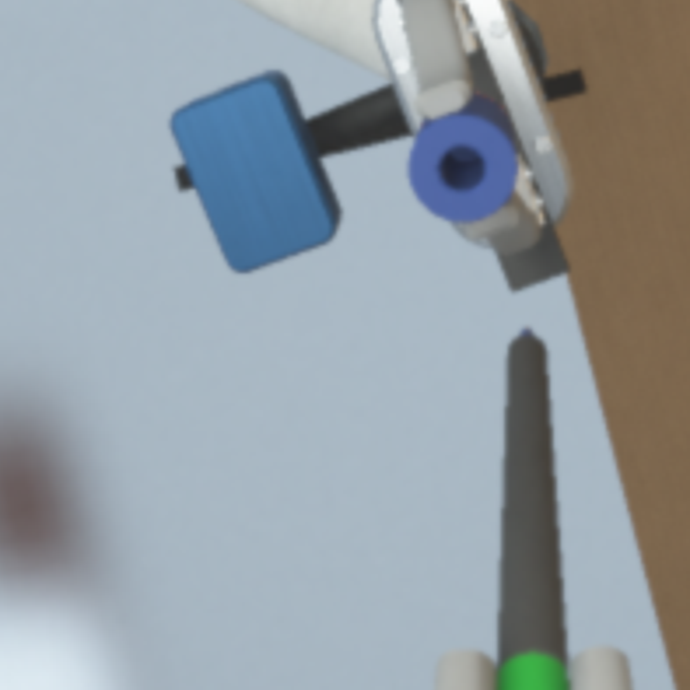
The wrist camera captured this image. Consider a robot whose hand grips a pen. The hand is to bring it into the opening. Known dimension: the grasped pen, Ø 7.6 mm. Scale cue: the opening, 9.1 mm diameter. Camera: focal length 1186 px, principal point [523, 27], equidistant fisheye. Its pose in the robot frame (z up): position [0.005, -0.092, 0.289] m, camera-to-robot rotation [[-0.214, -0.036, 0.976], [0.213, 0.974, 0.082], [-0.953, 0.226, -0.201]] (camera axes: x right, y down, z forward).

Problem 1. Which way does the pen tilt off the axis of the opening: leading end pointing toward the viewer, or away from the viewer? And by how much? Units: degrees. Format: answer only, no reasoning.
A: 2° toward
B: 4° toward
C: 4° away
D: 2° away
D
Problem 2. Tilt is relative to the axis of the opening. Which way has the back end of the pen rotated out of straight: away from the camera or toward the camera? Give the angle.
Toward the camera, 2°
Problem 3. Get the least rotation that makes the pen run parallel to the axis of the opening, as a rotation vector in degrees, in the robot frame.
[0, -1, -2]
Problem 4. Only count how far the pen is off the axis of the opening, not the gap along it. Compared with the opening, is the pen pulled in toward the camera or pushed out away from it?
Pushed out
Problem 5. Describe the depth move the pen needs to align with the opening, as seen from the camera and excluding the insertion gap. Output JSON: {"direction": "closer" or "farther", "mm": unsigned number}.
{"direction": "closer", "mm": 31.5}
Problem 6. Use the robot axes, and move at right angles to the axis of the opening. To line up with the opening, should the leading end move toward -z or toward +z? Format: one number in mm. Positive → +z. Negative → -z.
5.5
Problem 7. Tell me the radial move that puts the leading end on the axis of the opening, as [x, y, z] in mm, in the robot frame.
[1.1, -33.4, 5.5]
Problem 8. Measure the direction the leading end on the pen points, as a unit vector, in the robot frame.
[0.98, 0.03, -0.21]
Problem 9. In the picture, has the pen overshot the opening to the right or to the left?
It has overshot to the right.
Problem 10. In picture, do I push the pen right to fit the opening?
No
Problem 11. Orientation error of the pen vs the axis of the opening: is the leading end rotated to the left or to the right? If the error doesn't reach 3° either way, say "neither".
neither
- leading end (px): [526, 326]
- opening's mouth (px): [462, 169]
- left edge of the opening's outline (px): [440, 169]
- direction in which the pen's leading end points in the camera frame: [0.00, -0.05, 1.00]
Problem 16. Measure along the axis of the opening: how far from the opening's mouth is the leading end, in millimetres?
Can't tell exactly from nearly end-on: about 1 to 26 mm. A side view would settle it.
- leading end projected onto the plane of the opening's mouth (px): [526, 319]
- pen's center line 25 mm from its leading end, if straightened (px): [530, 371]
